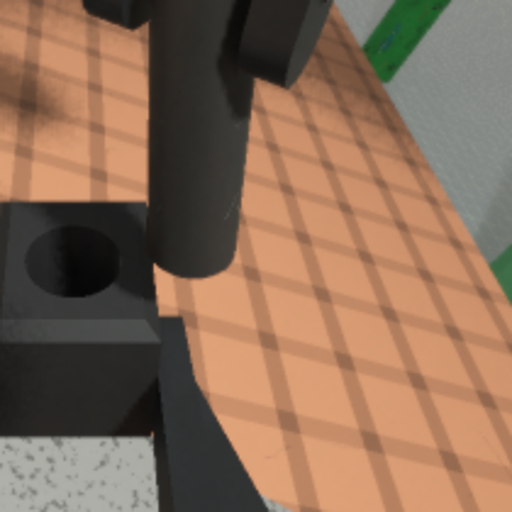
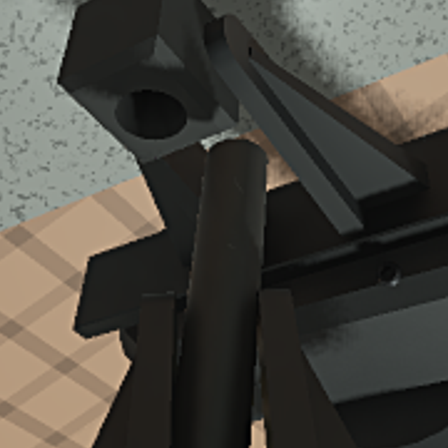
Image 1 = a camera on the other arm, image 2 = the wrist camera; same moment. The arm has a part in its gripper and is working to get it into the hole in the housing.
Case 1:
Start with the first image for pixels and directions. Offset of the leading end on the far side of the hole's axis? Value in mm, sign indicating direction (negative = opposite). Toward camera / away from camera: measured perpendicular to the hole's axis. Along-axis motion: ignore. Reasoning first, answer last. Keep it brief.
The first image: leading end at (190, 253), hole at (73, 260)
The second image: leading end at (237, 152), hole at (151, 115)
Let g be the gap along the axis, d the offset away from the first image's camera, and s the offset to the right in the first image
s ≈ 13.5 mm
In the first image it looks 0.7 mm out along the axis: 0.68 g + 0.73 d - 0.08 s = 0.7
In the second image it looks 3.8 mm out along the axis: 0.73 g - 0.55 d - 0.4 s = 3.8
Solving: g = 8.5 mm, d = -5.5 mm
Answer: -5.5
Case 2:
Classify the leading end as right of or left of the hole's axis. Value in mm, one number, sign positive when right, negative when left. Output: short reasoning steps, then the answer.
Leading end at (190, 253), hole at (73, 260)
Gap along the axis ≈ 8.3 mm
Pushed straight in, it lands at (183, 303)
Its miss has a component of 112.9 px right
Scale that way ≈ 8.39 px/mm
Offset = 112.9 / 8.39 = 13.5 mm
Answer: 13.5
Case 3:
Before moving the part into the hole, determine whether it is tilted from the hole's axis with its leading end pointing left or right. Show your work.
Leading end at (190, 253)
20 mm back along its center line: (199, 104)
If it were straight, that would be at (210, 105)
The difference has a component of 10.6 px left
At about 10.77 px/mm, that's 10.6 / 10.77 = 1.0 mm
Its back end leans asin(1.0 / 20) = 3° that way, so its leading end points right
Answer: right
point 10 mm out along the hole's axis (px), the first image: (73, 200)
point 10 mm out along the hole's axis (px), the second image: (144, 162)
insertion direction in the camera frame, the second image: [0.04, -0.72, 0.69]
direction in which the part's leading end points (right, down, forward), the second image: [0.09, -0.73, 0.68]
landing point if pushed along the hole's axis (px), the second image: (239, 113)
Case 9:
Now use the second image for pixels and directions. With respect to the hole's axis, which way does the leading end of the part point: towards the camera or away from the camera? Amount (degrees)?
towards, 1°
